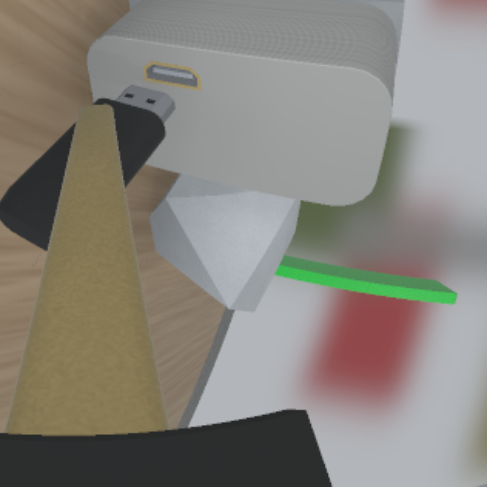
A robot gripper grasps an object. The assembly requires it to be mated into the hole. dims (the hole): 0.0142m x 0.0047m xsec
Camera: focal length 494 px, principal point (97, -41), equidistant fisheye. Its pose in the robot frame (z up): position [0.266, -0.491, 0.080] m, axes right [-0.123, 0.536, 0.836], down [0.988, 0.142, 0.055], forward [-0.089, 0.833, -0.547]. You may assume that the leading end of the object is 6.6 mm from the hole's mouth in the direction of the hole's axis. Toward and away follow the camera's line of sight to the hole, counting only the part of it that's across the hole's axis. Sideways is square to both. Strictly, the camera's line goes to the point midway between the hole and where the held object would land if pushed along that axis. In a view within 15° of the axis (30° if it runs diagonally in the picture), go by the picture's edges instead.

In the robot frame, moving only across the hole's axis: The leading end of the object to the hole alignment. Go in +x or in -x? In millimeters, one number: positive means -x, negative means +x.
2.2
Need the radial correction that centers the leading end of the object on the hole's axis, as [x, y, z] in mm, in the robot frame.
[-2.2, -1.2, 2.9]
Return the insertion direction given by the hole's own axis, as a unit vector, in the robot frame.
[-0.46, 0.89, 0.00]
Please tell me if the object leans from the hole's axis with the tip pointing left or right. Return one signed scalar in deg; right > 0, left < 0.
0
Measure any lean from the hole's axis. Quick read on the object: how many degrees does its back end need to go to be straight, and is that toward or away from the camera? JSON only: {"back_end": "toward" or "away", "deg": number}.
{"back_end": "toward", "deg": 8}
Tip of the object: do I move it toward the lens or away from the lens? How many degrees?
Away from the lens, 8°
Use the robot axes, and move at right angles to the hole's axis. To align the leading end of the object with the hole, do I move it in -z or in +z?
+z
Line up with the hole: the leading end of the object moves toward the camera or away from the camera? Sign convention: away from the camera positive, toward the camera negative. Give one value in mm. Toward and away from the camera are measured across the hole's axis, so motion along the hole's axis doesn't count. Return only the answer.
-3.8
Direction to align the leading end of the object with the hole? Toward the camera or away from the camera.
Toward
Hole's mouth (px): (171, 75)
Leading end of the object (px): (150, 95)
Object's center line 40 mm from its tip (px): (47, 209)
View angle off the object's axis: 52°
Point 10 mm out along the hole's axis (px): (153, 96)
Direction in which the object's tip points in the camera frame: [0.58, -0.42, 0.70]
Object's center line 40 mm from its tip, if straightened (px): (55, 201)
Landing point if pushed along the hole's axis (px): (161, 81)
